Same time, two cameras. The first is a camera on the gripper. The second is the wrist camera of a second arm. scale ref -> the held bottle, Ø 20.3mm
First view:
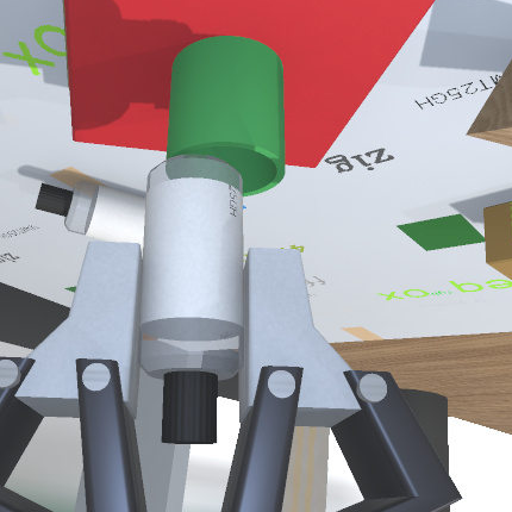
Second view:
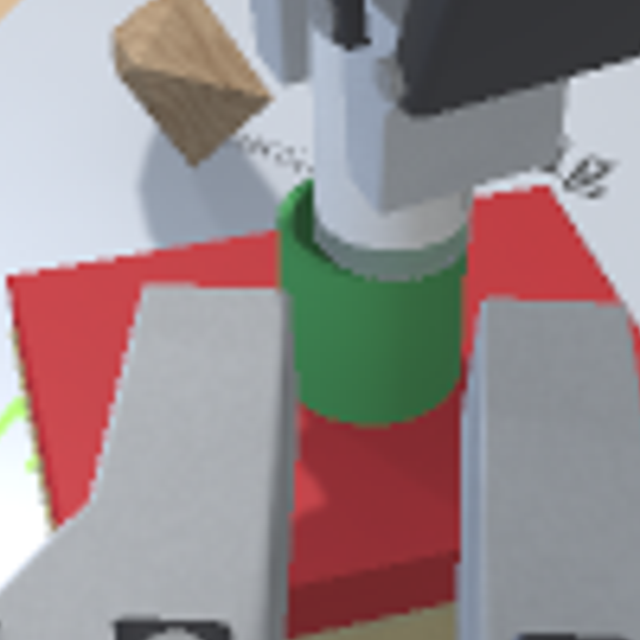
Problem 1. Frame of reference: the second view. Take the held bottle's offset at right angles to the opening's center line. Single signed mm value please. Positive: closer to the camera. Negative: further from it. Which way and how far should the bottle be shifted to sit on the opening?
-6
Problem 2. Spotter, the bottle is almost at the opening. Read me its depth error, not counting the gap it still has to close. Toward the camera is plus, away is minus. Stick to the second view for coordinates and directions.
+6 mm
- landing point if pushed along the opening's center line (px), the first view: (194, 171)
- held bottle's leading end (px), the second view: (393, 243)
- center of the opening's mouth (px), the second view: (372, 218)
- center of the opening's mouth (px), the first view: (225, 172)
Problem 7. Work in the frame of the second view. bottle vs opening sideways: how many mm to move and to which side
3 mm, left
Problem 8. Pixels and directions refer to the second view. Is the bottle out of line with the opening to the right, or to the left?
right
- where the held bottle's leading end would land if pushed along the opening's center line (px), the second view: (393, 245)
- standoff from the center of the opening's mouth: 0 mm
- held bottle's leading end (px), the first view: (194, 172)
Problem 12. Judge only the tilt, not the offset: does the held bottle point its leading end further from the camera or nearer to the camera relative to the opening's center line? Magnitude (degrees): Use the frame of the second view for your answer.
nearer, 1 degree
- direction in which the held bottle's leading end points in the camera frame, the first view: [0.01, -0.92, 0.38]
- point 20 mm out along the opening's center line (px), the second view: (373, 92)
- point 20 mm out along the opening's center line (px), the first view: (223, 260)
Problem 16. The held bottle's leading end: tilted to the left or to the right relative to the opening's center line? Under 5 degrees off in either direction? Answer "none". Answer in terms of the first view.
none
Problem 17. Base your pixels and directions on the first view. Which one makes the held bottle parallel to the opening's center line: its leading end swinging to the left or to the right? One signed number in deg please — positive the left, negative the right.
-1
